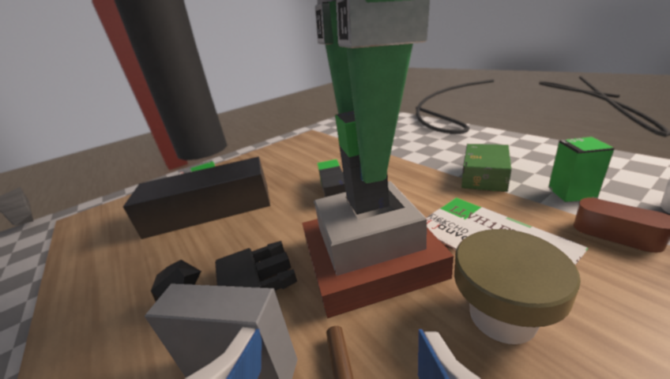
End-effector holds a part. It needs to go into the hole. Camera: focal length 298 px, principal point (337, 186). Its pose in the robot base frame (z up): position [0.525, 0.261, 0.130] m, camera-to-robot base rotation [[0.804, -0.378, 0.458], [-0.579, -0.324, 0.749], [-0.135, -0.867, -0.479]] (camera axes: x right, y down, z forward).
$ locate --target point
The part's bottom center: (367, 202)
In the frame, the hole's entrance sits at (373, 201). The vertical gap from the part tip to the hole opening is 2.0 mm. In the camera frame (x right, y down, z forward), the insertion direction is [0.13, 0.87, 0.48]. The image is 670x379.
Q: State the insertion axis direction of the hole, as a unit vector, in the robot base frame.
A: [0.00, 0.00, -1.00]

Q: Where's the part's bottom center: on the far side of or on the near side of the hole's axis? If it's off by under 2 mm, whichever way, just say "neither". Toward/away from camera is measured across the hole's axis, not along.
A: near side

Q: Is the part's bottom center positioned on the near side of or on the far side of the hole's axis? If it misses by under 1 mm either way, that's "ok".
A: near side

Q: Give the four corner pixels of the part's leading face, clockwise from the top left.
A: (347, 198), (376, 191), (388, 206), (357, 214)

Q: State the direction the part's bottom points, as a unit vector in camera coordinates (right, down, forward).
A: [0.14, 0.87, 0.48]

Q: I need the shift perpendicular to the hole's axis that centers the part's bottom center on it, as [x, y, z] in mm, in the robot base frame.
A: [4.8, 0.4, 0.0]

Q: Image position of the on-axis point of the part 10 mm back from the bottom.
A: (365, 187)

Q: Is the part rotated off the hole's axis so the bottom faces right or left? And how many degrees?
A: 0°

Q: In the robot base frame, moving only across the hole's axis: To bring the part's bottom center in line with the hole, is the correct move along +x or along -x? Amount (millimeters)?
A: +x, 4.8 mm

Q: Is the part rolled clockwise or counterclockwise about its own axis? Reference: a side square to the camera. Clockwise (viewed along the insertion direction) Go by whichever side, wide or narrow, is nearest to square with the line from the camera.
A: counterclockwise
